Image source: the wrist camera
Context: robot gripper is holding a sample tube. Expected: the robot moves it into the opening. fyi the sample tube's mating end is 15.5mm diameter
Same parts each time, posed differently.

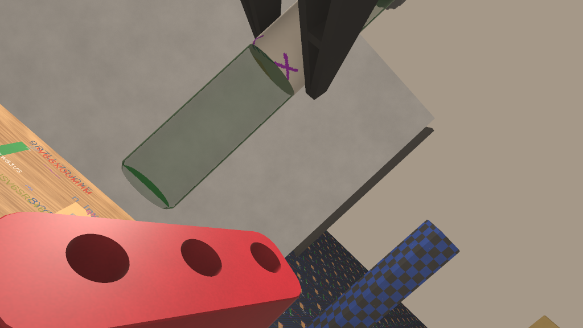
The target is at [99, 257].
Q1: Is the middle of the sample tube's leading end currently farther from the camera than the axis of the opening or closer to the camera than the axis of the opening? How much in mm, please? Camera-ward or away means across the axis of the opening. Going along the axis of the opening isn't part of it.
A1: Closer, 4.1 mm
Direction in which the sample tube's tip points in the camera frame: [-0.72, 0.69, -0.07]
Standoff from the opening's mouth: 27.2 mm

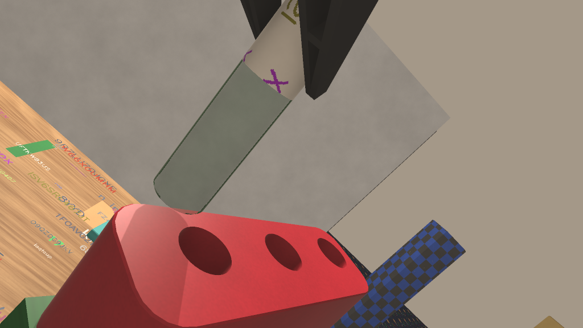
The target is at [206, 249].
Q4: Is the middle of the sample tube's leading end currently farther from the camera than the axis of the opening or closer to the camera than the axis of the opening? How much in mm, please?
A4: Farther, 6.7 mm
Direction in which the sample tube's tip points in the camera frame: [-0.63, 0.73, 0.25]
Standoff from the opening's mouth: 3.7 mm

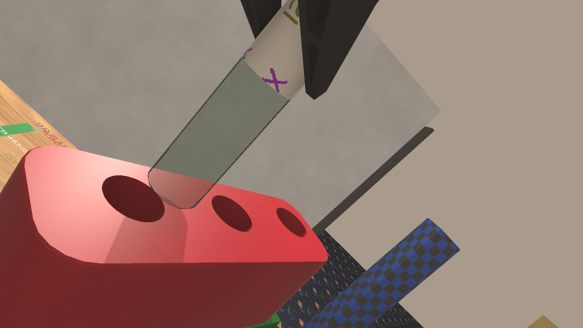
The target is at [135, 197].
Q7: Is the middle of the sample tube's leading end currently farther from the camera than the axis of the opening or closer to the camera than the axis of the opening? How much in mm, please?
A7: Farther, 7.8 mm
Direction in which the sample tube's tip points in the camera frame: [-0.67, 0.70, 0.25]
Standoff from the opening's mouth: 3.1 mm

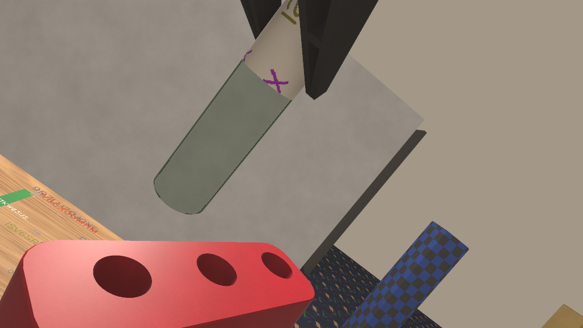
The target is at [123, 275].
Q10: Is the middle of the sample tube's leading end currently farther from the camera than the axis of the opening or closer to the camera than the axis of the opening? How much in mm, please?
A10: Farther, 2.5 mm
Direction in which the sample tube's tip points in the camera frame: [-0.63, 0.73, 0.25]
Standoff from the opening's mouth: 27.6 mm

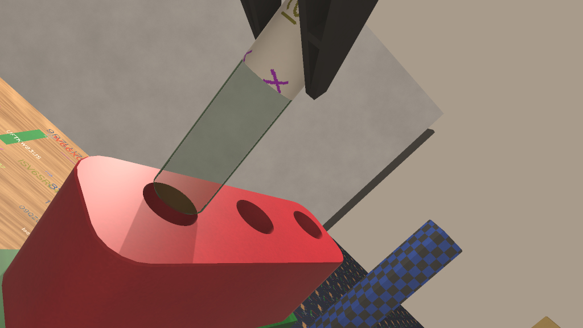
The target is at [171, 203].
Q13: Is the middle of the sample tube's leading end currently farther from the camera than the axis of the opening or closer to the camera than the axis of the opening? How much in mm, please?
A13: Farther, 2.2 mm
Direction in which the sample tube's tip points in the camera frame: [-0.63, 0.73, 0.25]
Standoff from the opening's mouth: 1.7 mm

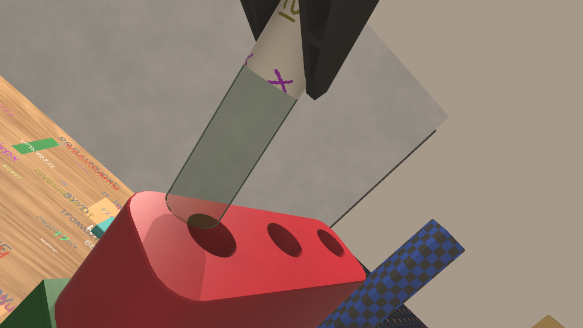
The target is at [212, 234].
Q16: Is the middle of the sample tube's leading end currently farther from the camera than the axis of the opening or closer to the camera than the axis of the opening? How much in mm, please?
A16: Closer, 3.3 mm
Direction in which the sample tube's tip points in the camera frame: [-0.54, 0.81, 0.20]
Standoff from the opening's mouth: 3.5 mm

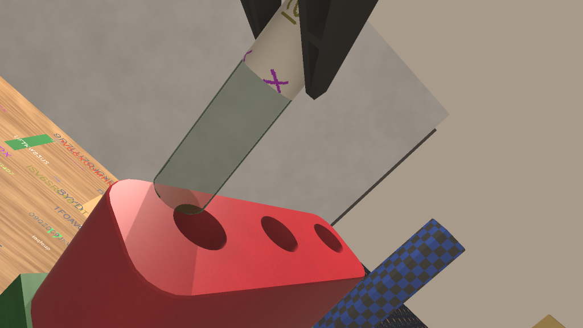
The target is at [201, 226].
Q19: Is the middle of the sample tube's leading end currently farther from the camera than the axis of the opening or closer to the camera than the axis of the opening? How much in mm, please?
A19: Farther, 5.3 mm
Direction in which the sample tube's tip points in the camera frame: [-0.63, 0.73, 0.25]
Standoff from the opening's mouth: 0.2 mm

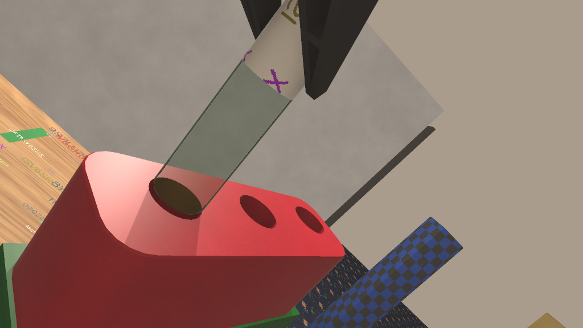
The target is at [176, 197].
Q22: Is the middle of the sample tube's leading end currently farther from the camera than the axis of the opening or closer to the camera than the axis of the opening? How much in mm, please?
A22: 0.0 mm
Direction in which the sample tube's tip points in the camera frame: [-0.63, 0.73, 0.25]
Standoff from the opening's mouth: 0.8 mm
